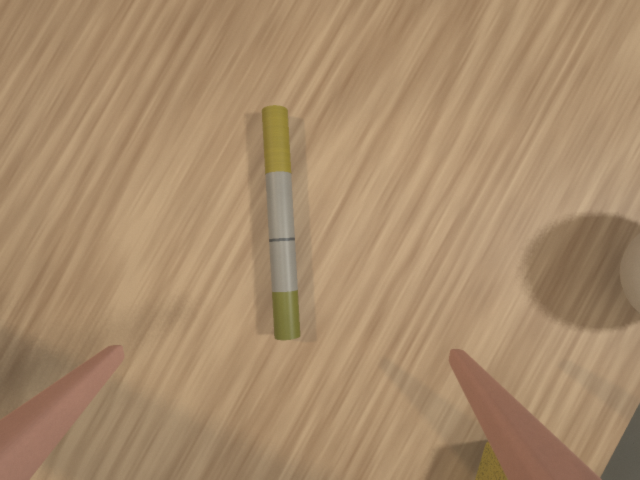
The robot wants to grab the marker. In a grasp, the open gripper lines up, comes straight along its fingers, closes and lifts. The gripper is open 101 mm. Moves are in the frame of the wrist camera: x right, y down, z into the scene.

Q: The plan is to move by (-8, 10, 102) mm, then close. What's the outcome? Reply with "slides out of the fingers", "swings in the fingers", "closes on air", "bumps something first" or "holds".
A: holds
